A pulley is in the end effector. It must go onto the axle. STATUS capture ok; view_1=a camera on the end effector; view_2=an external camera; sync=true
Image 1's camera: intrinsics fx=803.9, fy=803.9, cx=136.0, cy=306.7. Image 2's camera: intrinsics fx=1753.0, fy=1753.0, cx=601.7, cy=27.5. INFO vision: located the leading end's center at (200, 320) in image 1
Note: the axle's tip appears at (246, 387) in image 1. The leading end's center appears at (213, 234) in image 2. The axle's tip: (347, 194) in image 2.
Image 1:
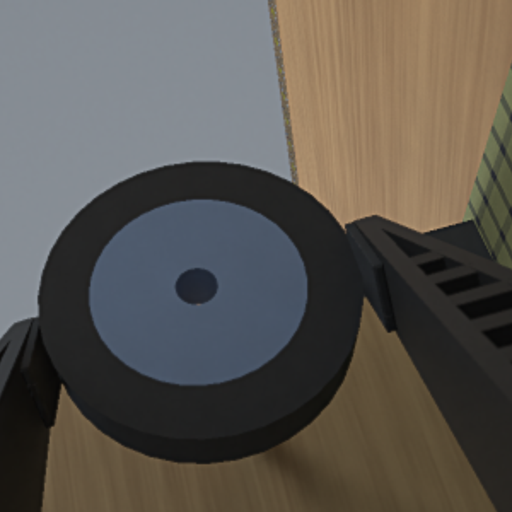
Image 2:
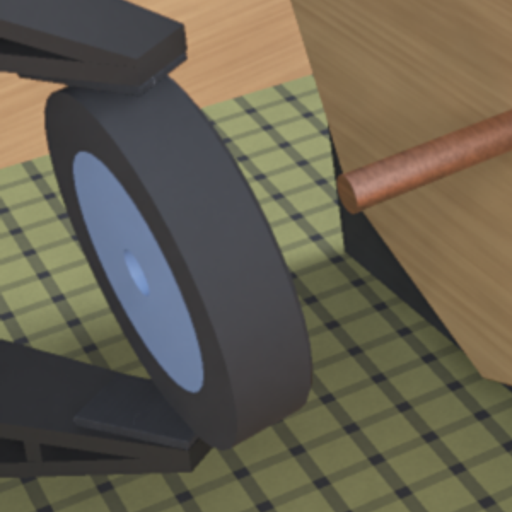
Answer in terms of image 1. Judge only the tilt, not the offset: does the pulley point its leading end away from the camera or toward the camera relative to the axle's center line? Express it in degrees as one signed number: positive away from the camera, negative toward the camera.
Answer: 0
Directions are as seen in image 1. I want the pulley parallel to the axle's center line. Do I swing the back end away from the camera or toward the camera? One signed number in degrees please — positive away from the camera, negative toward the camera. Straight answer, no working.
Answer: 0
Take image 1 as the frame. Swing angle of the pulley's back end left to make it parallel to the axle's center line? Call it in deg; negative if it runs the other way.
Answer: 6
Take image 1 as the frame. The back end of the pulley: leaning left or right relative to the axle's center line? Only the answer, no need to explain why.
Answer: Right
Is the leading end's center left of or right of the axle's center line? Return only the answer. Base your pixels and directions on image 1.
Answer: Left
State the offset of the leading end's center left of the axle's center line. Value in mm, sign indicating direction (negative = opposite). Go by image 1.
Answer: 5
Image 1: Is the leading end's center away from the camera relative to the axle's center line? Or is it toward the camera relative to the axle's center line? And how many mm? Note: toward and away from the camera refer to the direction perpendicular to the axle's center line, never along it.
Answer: 5 mm away
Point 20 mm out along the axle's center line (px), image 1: (234, 343)
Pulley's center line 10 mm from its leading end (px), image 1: (197, 291)
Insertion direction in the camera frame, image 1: [0.22, 0.48, 0.85]
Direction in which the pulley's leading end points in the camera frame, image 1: [0.12, 0.51, 0.85]
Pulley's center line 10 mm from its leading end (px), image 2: (148, 266)
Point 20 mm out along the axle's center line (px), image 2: (224, 242)
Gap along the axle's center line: 23 mm
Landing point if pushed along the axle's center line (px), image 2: (358, 178)
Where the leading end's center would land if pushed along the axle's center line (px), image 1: (217, 373)
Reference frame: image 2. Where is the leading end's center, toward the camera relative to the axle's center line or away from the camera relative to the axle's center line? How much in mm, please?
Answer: 6 mm toward
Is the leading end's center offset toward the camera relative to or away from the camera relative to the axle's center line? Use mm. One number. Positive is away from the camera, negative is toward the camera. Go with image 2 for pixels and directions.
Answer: -6
